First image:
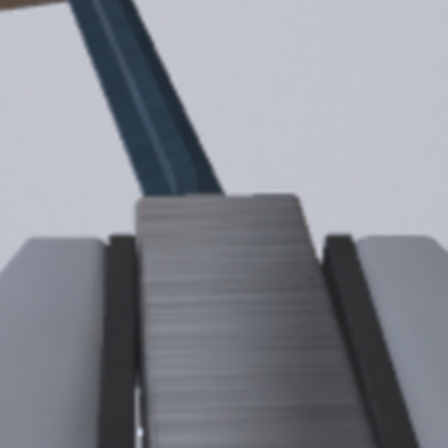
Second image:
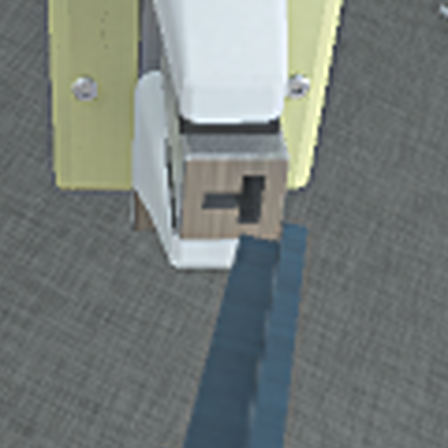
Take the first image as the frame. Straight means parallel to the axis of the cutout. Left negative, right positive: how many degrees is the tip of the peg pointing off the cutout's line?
13°

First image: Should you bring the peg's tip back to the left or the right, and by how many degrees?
The left, 13°

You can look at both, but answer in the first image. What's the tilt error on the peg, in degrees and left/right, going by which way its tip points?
13° right

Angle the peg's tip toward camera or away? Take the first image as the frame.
toward

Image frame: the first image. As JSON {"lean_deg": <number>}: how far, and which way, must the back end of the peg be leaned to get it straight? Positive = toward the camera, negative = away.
{"lean_deg": -15}

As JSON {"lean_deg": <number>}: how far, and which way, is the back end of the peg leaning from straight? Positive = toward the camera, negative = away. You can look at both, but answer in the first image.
{"lean_deg": 15}

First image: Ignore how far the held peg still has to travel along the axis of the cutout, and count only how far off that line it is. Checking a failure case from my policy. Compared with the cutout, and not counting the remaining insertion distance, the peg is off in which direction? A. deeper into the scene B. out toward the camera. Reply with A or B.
A

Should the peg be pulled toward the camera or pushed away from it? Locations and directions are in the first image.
pulled

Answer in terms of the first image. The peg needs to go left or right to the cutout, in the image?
Right
